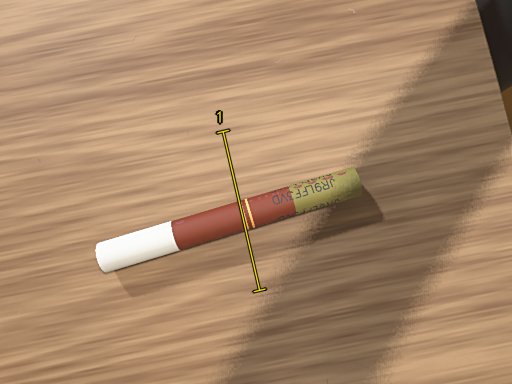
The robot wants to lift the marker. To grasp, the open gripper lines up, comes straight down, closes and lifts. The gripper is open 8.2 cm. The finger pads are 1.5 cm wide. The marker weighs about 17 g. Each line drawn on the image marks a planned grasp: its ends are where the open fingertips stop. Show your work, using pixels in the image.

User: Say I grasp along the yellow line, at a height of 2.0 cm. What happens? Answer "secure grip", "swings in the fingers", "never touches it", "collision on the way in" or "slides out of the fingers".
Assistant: Open fingertips: (223, 131) and (259, 290)
Way in: clear.
Between the pads: nothing. They close 0.4 cm short of it.
Answer: never touches it
